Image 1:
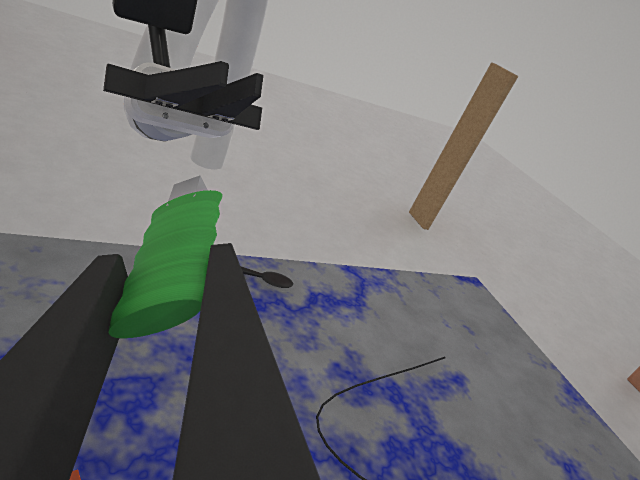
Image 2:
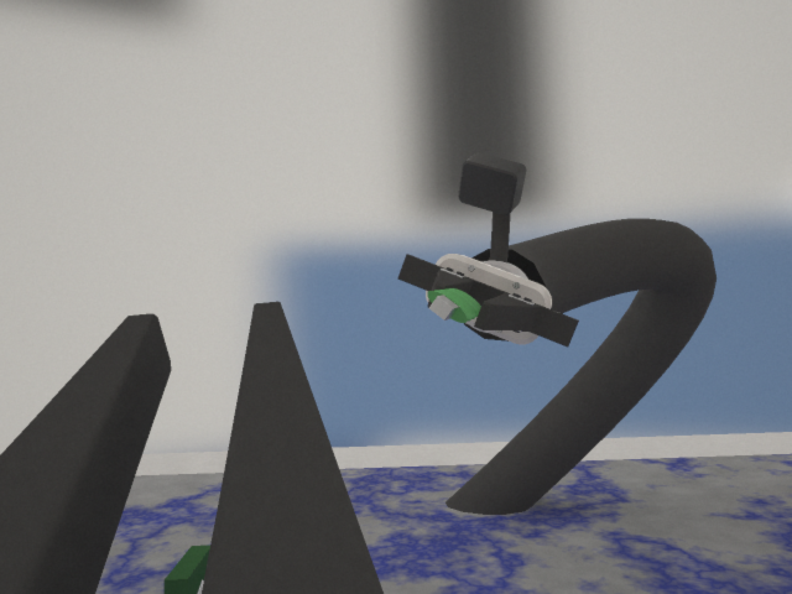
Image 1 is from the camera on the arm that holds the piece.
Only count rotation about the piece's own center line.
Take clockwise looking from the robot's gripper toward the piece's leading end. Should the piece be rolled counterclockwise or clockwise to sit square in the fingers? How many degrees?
15° clockwise
